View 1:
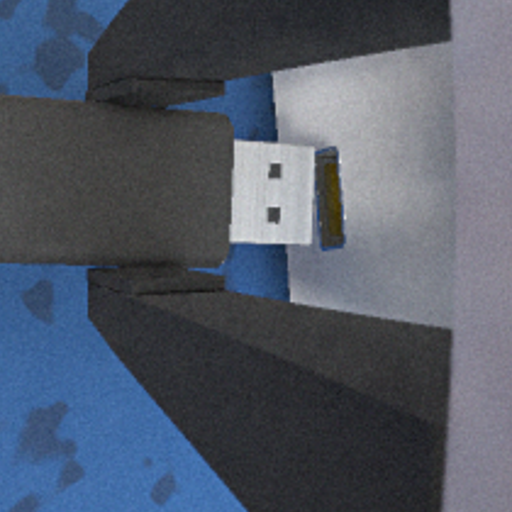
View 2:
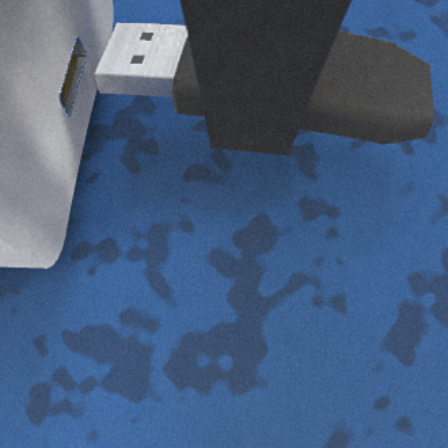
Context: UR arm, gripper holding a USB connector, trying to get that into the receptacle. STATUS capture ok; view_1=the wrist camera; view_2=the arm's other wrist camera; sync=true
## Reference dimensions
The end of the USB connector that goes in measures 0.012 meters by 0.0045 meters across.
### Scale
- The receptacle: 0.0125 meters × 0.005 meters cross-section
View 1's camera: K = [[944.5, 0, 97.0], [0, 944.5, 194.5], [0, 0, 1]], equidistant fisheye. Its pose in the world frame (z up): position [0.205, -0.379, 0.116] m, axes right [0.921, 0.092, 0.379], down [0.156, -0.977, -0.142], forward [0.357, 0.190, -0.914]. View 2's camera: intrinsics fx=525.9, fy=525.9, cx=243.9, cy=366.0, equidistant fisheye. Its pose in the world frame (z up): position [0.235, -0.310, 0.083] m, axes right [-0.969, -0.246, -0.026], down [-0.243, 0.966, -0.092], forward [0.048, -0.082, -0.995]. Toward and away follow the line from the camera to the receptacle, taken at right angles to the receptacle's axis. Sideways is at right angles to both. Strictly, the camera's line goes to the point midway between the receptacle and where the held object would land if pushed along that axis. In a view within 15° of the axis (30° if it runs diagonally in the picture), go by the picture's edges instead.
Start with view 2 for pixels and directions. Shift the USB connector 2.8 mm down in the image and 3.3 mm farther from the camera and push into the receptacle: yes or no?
No. Tilt the USB connector's rear end 4° up in the image, pivoting on its tip. Twist it 9° counterclockwise, as seen from its rear end. Then make that move, and slide it straight in.
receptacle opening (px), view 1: (329, 198)
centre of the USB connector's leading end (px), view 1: (304, 195)
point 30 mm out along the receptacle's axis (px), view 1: (120, 198)
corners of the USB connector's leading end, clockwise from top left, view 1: (297, 147), (316, 146), (312, 244), (293, 242)
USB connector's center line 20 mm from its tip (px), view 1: (156, 187)
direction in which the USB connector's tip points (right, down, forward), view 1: [0.94, 0.05, 0.33]
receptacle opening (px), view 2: (73, 75)
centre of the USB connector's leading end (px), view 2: (107, 56)
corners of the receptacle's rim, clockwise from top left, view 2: (77, 37), (85, 55), (69, 115), (59, 98)
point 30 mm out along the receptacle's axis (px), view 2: (260, 76)
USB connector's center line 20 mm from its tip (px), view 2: (239, 66)
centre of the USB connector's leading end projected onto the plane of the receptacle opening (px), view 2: (65, 59)
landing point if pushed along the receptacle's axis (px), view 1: (349, 195)
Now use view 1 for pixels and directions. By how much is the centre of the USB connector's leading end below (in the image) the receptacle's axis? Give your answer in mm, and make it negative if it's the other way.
-0.4
